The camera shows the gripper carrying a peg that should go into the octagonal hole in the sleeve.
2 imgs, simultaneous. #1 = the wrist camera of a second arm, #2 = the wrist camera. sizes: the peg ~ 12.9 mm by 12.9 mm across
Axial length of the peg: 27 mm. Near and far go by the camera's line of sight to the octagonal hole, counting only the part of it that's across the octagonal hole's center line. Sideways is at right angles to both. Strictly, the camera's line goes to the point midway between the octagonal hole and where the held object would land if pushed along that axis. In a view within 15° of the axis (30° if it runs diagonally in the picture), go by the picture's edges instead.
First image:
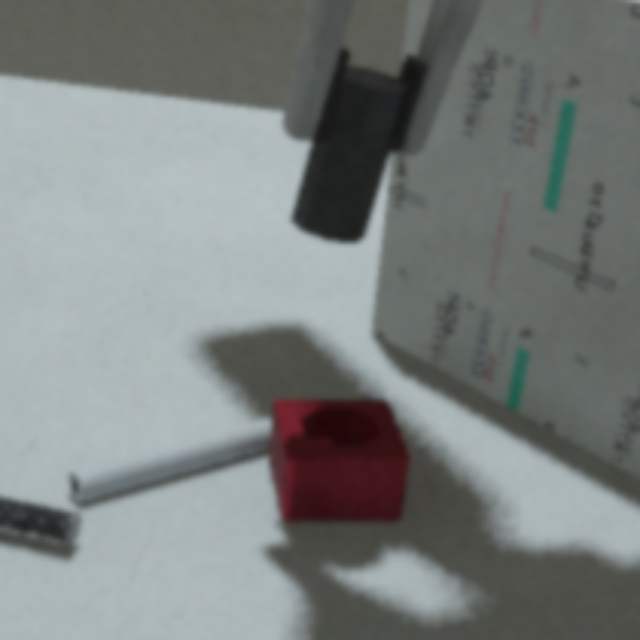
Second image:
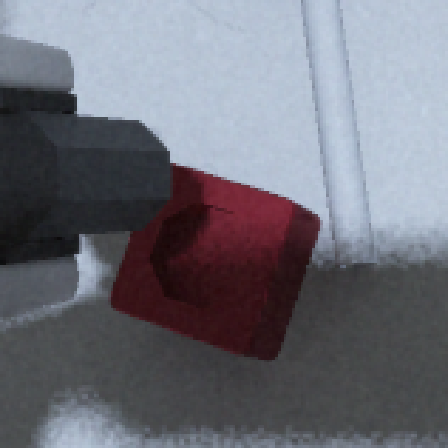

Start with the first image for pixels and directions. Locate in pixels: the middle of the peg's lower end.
x=327, y=228
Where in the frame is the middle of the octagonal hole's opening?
x=340, y=427
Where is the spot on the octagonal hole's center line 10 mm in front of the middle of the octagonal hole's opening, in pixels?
x=345, y=381
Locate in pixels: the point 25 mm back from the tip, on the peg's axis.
x=367, y=89
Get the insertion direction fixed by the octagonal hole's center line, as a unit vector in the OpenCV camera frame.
[-0.03, 0.83, 0.56]
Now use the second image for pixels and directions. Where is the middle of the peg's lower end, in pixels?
x=121, y=176
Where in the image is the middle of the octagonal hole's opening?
x=199, y=254
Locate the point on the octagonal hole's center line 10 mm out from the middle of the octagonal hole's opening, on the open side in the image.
x=174, y=245
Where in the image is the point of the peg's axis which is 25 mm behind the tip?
x=12, y=175
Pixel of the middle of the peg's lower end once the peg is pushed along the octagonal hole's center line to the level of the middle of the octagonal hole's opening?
x=229, y=225
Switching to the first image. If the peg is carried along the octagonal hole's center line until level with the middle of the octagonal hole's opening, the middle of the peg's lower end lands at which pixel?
x=310, y=419
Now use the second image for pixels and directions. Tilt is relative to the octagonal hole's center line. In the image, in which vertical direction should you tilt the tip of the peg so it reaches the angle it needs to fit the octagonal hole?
Down
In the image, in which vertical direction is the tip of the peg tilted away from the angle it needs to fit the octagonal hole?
Up
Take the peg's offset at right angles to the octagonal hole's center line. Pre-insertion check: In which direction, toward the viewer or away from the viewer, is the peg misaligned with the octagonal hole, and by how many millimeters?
Toward the viewer, 2.7 mm
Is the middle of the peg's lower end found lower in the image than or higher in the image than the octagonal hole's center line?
Higher
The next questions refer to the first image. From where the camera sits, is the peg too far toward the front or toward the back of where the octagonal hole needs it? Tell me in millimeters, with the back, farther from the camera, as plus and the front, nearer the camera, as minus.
+1.9 mm
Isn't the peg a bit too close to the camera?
No
